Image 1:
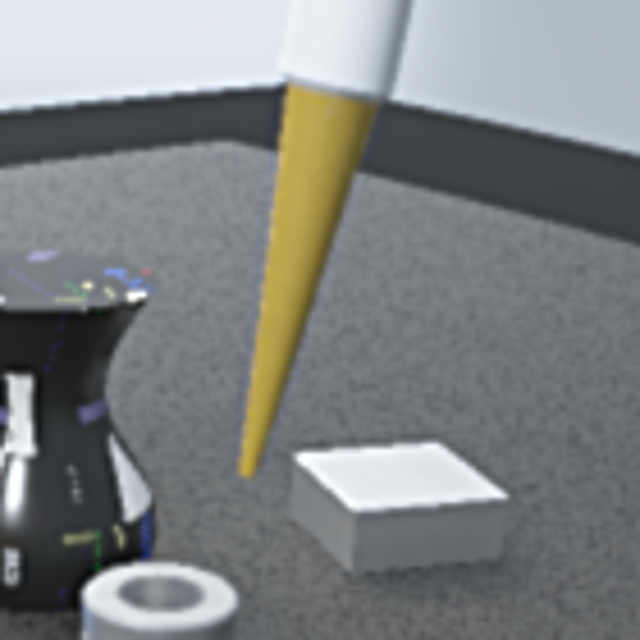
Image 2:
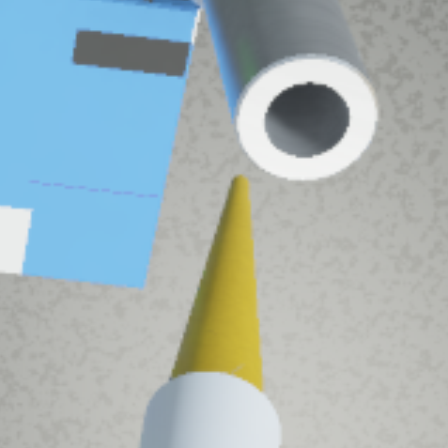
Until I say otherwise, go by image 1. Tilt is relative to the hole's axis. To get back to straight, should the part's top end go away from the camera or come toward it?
Toward
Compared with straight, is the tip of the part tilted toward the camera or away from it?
The tip is tilted 3° toward the camera.
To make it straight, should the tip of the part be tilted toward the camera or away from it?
The tip should be tilted 3° away from the camera.
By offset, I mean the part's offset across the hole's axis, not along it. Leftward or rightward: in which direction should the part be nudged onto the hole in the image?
Leftward
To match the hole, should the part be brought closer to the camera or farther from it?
Closer
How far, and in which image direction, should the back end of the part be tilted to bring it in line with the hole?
10° to the left
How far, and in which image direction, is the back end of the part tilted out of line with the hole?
10° to the right
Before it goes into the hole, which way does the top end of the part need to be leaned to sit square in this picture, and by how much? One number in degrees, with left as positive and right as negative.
10°
